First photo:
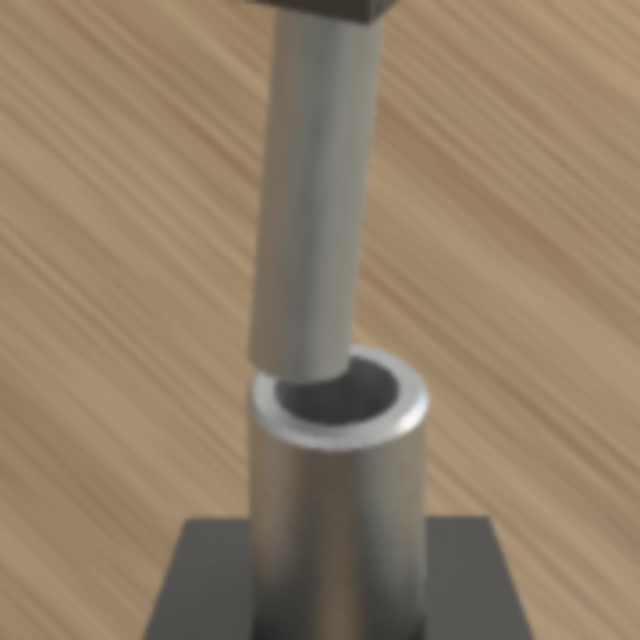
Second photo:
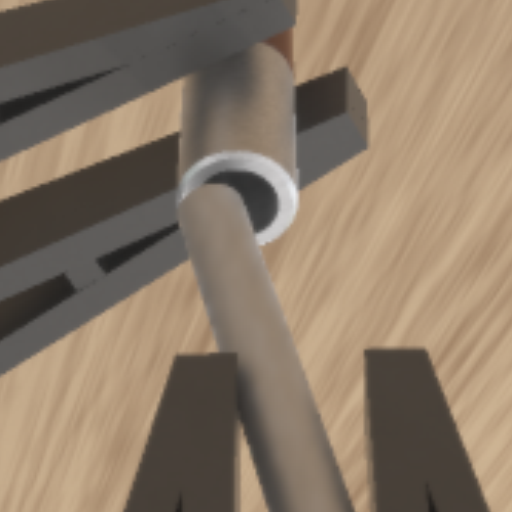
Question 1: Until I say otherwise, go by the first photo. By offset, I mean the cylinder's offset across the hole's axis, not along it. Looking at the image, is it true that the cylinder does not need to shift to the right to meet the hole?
No

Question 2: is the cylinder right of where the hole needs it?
no

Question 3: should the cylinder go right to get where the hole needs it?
yes

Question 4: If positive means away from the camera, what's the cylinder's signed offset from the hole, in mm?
-1.2 mm

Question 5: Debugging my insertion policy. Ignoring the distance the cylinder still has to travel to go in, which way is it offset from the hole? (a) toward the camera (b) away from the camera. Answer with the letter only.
a

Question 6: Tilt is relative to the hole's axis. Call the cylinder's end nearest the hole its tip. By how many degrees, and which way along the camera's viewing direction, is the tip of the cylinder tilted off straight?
11° toward the camera

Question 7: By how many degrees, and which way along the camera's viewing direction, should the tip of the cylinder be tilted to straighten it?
11° away from the camera

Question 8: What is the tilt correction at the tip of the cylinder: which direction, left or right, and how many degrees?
Right, 6°

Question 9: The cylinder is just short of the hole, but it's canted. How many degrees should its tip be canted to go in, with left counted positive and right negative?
-6°
